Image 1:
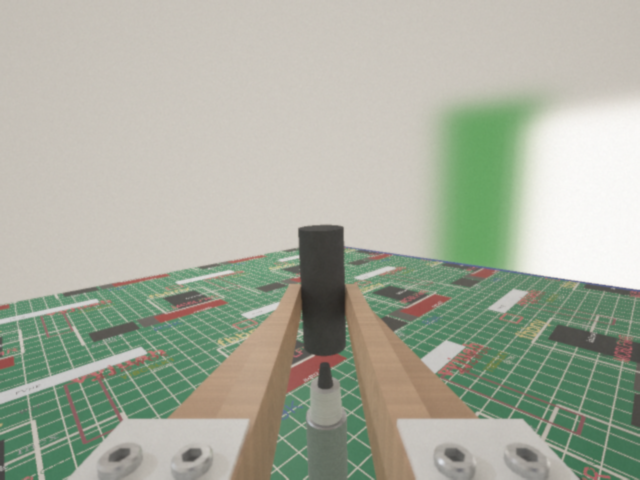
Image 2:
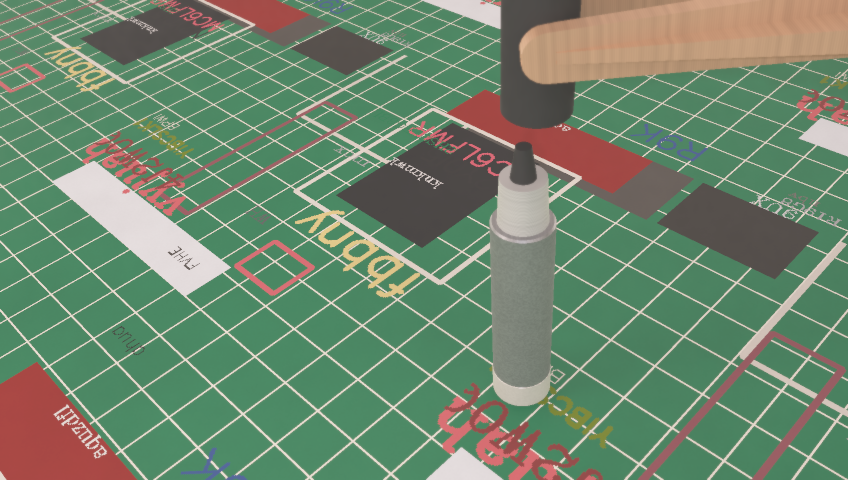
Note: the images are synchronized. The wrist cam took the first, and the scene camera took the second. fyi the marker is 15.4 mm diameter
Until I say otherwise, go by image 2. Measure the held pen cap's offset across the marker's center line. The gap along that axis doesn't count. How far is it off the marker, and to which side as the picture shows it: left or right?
3 mm to the right
